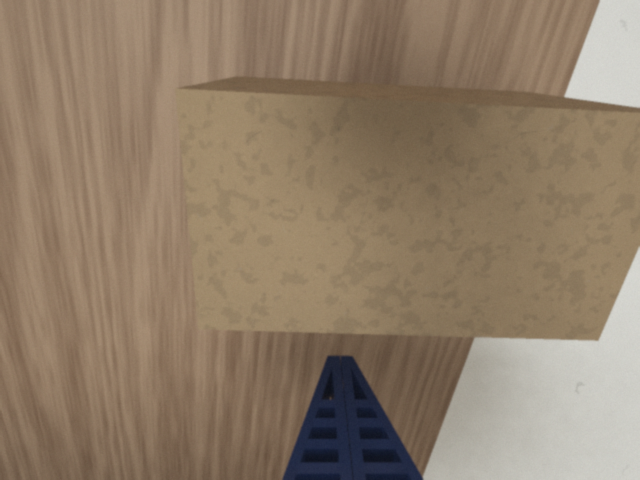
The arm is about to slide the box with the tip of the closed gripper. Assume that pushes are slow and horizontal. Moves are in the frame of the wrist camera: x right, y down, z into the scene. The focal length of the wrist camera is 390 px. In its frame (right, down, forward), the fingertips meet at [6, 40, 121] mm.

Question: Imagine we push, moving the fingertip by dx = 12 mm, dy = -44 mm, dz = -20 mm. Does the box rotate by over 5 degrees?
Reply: No

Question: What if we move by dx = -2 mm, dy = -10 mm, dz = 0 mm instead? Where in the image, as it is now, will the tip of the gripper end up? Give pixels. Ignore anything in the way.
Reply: [333, 338]

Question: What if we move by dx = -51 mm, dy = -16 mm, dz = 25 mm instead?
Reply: [200, 305]

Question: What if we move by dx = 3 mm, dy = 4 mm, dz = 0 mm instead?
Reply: [348, 381]

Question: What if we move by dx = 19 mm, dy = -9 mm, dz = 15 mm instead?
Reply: [391, 330]

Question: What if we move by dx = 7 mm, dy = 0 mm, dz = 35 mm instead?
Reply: [352, 339]
